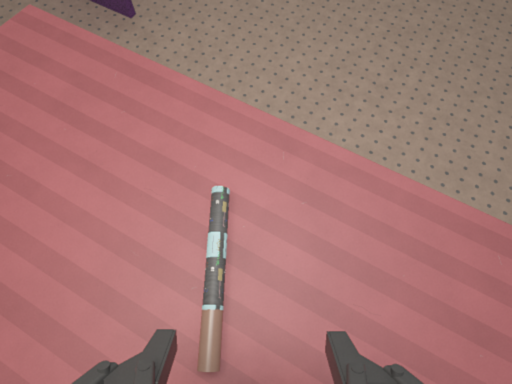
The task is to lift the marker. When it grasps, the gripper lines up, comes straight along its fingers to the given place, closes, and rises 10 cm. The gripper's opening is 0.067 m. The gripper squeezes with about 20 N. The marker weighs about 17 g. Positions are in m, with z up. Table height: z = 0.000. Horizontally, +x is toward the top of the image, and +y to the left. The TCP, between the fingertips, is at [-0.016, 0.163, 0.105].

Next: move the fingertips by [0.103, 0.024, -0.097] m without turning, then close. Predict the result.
It's held firmly, and lifts cleanly.

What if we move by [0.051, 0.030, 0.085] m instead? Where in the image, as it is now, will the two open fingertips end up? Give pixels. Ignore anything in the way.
[19, 137] and [263, 141]

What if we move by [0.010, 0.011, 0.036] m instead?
[127, 307] and [313, 310]

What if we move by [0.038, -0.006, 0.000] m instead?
[196, 255] and [329, 257]

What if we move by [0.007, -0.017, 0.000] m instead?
[215, 323] and [360, 325]

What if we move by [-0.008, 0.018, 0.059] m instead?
[61, 371] and [307, 374]
